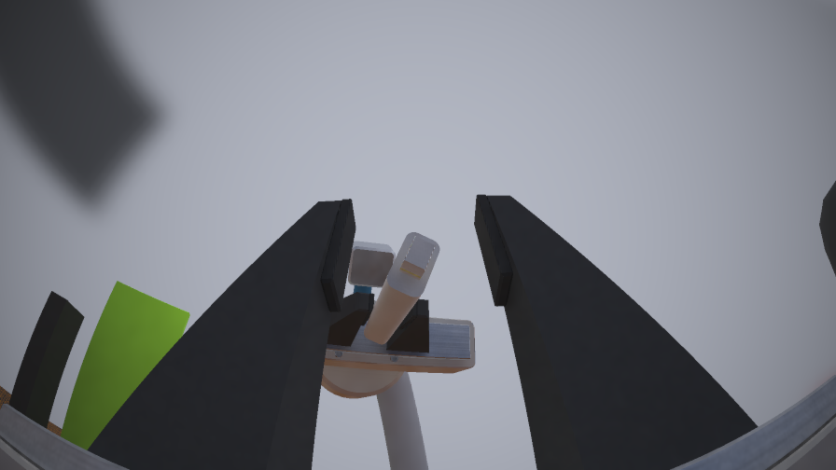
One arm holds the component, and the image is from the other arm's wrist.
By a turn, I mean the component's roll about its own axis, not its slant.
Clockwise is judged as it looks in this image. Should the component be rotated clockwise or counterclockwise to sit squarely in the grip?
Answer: counterclockwise

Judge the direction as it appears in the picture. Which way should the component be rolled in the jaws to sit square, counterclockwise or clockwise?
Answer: counterclockwise

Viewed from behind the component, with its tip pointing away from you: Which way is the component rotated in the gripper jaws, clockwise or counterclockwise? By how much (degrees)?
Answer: counterclockwise, 21°

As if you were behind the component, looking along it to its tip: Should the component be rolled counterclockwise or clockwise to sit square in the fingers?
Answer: clockwise
